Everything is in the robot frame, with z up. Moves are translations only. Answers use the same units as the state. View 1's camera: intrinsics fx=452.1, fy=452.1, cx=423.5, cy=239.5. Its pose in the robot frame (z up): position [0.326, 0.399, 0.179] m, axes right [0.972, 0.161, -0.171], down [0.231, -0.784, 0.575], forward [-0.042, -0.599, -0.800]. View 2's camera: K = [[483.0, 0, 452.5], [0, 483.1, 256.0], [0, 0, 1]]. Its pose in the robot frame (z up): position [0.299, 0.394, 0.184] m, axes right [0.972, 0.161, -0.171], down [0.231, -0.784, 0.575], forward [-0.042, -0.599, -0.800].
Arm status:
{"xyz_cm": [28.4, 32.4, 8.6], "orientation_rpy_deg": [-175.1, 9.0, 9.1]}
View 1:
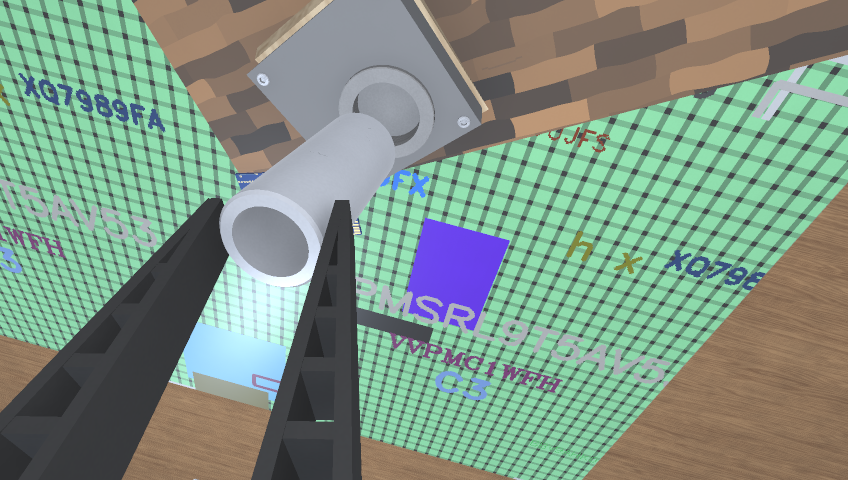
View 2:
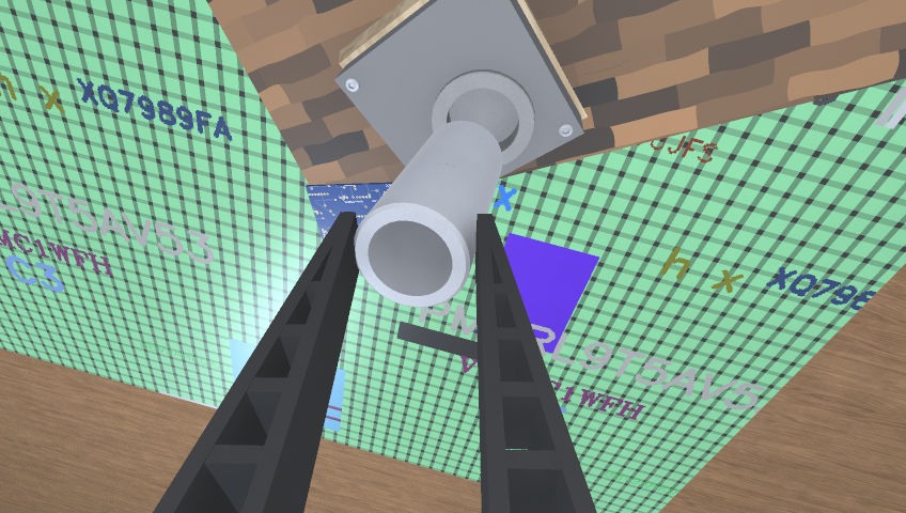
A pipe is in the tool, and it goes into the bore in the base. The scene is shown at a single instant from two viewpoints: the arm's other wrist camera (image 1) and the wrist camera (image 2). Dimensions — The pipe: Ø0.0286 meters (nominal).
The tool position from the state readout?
[28.4, 32.4, 8.6]

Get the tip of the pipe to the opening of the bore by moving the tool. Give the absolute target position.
[28.7, 32.7, 5.6]

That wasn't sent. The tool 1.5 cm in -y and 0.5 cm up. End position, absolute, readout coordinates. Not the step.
[28.4, 30.9, 9.1]
